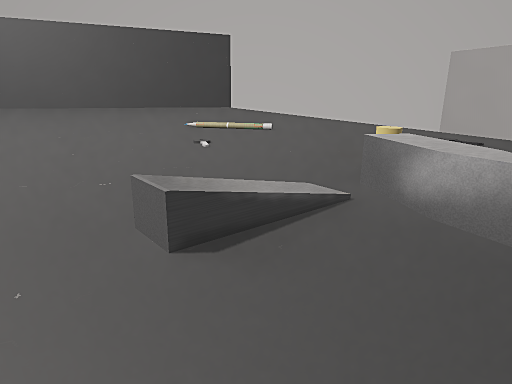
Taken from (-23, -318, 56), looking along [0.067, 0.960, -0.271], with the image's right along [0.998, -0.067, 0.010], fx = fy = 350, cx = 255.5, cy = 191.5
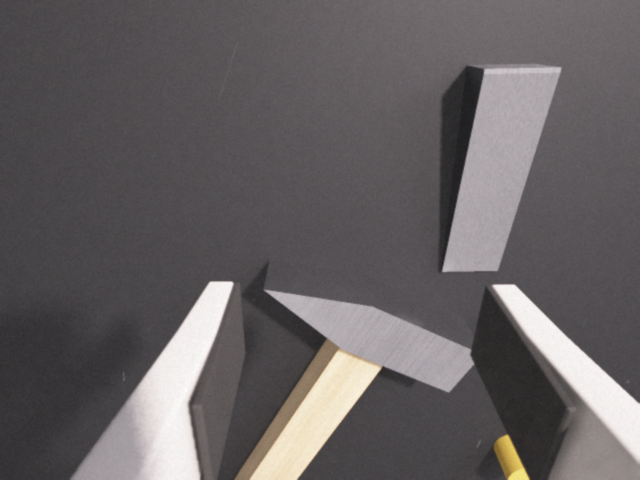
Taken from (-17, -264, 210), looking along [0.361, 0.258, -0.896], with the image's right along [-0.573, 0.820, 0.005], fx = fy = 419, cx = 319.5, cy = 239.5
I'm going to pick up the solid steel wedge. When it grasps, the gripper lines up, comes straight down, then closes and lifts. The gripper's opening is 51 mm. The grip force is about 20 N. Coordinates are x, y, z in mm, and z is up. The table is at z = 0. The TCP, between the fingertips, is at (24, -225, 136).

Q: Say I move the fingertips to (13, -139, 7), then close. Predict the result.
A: It's held firmly, and lifts cleanly.

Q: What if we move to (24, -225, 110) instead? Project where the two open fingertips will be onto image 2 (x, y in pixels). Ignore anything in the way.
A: (258, 260) and (444, 262)

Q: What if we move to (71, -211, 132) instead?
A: (199, 448) and (386, 449)

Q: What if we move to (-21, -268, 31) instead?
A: (247, 15) and (383, 17)

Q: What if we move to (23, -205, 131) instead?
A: (320, 342) and (533, 344)

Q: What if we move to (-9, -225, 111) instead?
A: (327, 165) and (537, 168)

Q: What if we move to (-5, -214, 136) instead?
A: (361, 249) and (615, 252)

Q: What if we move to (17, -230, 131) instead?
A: (239, 271) and (472, 274)
